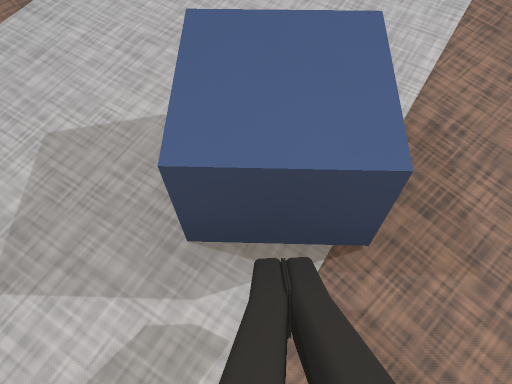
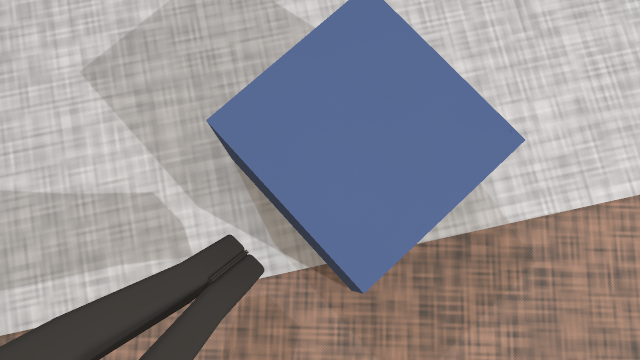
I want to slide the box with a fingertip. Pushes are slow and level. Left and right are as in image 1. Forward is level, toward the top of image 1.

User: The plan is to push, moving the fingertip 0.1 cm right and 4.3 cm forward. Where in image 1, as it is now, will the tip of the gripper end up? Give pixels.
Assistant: (282, 180)

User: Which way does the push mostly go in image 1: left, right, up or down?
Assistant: up

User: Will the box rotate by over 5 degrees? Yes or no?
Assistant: No
